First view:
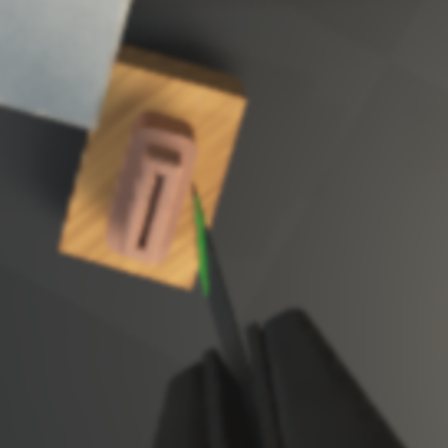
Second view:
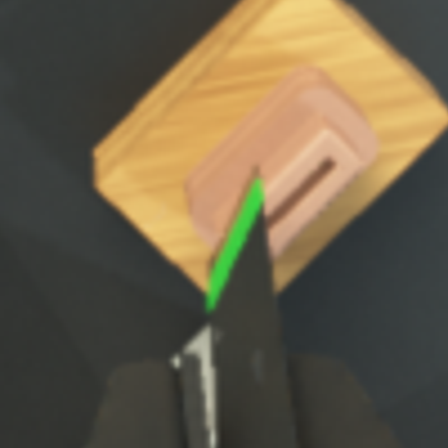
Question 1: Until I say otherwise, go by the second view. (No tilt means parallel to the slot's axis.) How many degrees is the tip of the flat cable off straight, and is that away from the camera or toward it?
5°, away from the camera

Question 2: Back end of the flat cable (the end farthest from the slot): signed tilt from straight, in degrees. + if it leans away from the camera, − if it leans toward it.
-5°

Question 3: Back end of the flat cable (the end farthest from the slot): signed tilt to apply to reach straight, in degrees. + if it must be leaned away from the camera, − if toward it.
5°

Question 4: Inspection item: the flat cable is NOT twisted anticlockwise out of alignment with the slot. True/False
False

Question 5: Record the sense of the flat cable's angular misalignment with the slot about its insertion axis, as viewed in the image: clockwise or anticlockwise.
anticlockwise

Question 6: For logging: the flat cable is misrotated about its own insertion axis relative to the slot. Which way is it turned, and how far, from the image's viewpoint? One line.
counterclockwise 19 degrees

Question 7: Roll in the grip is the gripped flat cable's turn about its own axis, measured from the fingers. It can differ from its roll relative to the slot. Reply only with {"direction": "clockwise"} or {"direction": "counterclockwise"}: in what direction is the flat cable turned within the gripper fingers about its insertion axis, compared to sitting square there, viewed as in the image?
{"direction": "clockwise"}

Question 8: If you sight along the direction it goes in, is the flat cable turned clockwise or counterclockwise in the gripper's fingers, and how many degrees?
Clockwise, 29 degrees

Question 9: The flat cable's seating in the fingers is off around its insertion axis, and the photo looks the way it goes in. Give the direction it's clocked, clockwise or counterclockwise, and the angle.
clockwise, 29°

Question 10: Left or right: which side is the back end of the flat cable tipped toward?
Left

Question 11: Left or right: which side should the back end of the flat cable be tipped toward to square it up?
Right

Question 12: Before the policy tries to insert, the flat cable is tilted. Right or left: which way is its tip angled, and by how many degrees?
Right, 3 degrees

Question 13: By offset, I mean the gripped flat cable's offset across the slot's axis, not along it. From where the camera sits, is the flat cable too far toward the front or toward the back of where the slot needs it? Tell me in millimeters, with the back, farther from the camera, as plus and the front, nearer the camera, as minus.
-2.7 mm

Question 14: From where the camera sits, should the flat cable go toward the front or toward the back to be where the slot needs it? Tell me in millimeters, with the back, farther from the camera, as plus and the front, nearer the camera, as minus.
+2.7 mm

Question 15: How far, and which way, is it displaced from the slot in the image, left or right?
5.0 mm left

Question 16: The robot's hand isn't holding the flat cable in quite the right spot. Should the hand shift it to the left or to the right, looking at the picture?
It should shift it to the right.

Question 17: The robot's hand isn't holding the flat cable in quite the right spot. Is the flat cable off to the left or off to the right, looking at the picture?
It's off to the left.
